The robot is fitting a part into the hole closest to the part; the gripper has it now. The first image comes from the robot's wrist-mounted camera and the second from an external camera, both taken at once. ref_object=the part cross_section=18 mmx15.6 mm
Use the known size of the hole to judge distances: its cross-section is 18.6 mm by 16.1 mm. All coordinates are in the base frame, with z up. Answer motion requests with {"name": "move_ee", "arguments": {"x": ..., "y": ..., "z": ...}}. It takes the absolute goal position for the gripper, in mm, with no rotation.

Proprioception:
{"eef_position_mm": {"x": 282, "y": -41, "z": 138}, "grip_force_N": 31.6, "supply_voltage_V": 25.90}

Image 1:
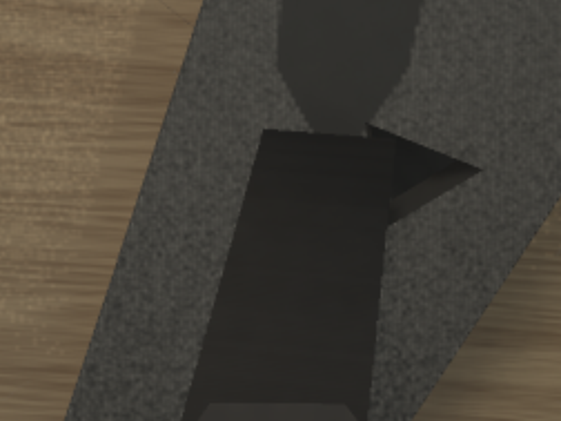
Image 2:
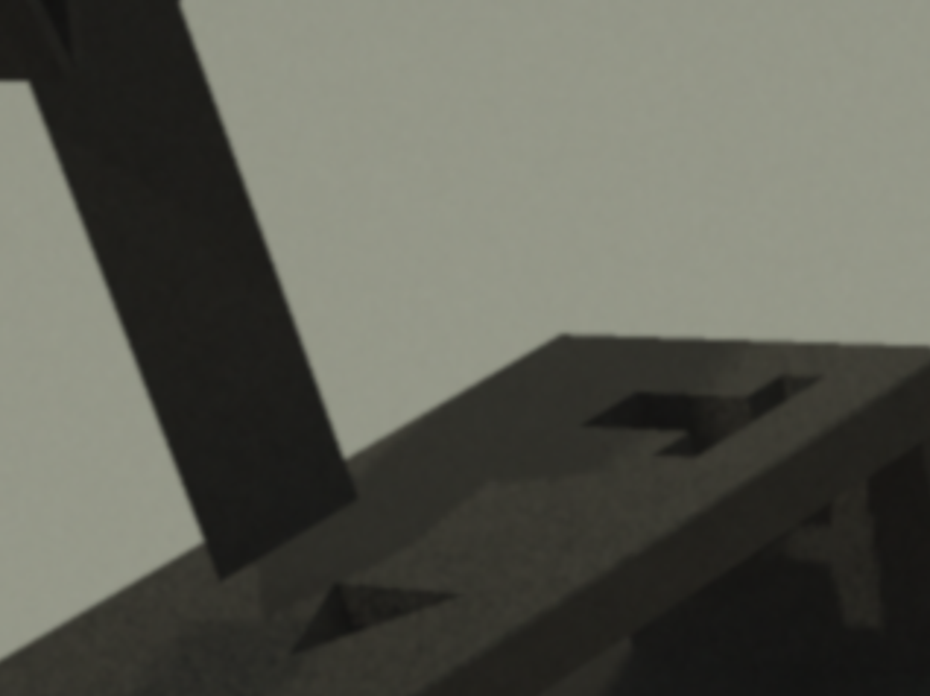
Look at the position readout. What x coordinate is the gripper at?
282 mm
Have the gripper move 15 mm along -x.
{"name": "move_ee", "arguments": {"x": 267, "y": -41, "z": 138}}
